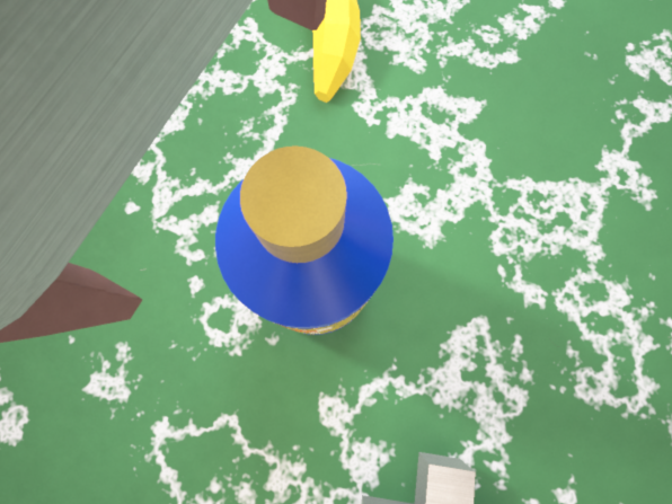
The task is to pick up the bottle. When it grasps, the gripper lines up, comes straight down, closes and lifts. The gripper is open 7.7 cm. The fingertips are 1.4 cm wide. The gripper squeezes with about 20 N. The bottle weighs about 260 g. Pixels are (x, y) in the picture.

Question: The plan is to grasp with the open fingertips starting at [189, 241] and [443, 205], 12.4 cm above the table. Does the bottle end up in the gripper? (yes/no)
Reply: yes
